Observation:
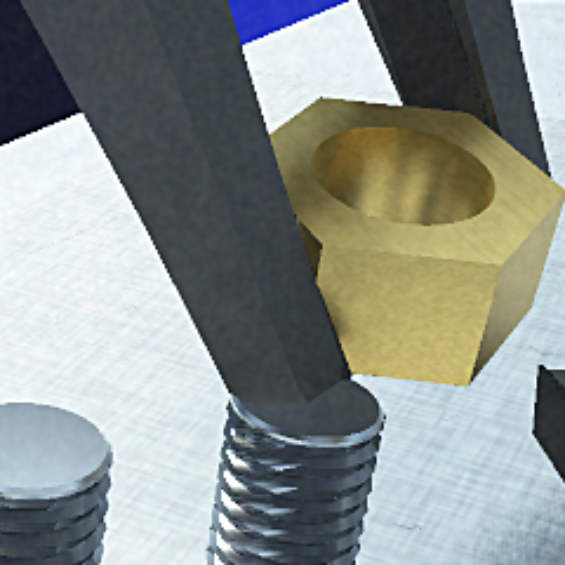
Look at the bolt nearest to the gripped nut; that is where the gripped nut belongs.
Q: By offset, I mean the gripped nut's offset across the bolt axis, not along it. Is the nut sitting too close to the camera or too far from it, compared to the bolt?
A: Too far

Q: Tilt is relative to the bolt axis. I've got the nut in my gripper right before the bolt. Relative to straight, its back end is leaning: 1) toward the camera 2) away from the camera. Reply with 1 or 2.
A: 1

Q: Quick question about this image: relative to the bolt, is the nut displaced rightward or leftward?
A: It's displaced rightward.

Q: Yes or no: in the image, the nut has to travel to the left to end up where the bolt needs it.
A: Yes
